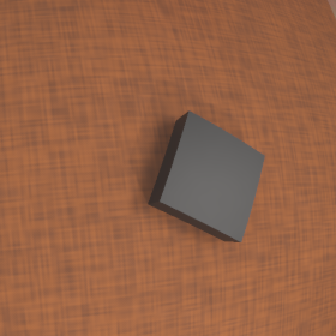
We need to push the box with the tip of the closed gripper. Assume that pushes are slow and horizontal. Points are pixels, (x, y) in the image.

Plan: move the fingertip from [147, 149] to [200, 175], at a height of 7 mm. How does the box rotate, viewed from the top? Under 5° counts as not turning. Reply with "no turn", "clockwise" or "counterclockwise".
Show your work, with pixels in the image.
In the image, it goes mostly right.
The center of mass is at [209, 178]. Projected to the push's height, it's at [205, 179].
The push's line passes through the center of mass.
Pushing right, through the center of mass, slides it with almost no turn.
Answer: no turn
